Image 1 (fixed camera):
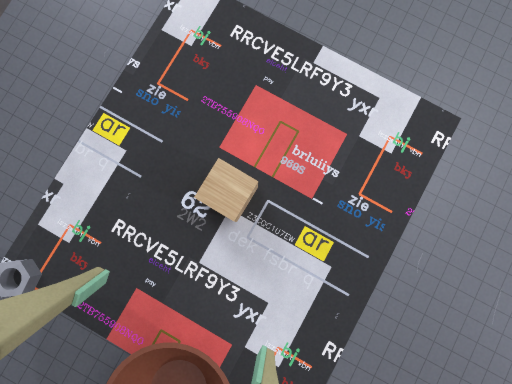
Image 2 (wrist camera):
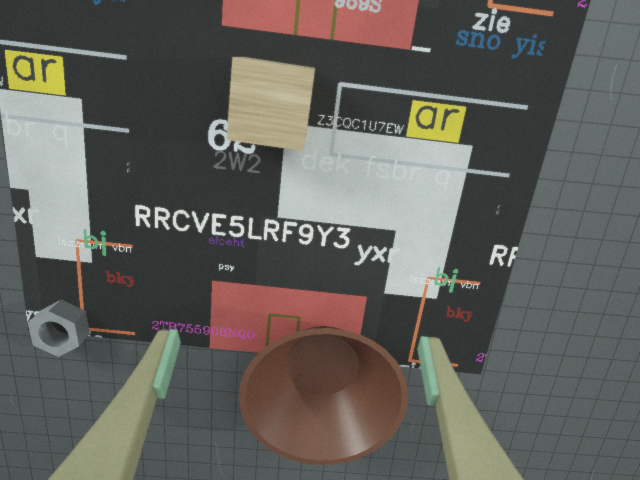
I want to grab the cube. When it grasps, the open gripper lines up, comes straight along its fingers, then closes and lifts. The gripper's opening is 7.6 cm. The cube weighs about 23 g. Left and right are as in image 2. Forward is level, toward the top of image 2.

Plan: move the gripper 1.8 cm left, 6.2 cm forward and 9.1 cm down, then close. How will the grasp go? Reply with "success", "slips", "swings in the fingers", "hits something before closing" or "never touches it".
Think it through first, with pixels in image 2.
Open fingertips: [181, 105] and [350, 111]
Their height above the table: 1.8 cm
Way in: clear.
The fingers overlap it by 1.7 cm from their tips.
Width at the pads: 3.4 cm
Once gripped, the pads press on it about 5° from head-on.
Weight: about 23 g
Center of mass: [273, 102]
The pads can hold that.
Answer: success

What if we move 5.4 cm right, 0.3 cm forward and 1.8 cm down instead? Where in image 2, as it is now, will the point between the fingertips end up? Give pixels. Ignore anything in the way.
[455, 303]

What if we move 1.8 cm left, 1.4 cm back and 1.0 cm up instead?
[241, 397]
